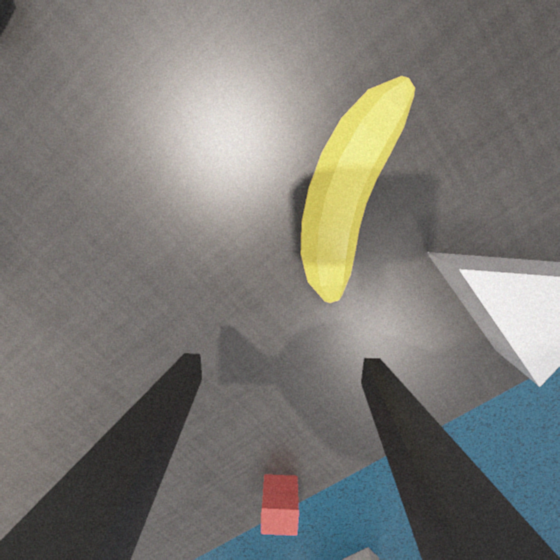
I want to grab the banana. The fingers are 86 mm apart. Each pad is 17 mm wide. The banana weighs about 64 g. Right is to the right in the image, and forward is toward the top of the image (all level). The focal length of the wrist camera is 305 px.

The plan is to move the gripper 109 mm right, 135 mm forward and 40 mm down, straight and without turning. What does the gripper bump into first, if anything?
The triangular solid steel block

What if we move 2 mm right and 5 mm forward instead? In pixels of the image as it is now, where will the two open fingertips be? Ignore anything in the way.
(203, 358) and (366, 362)

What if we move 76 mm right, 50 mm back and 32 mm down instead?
(329, 402) and (456, 405)
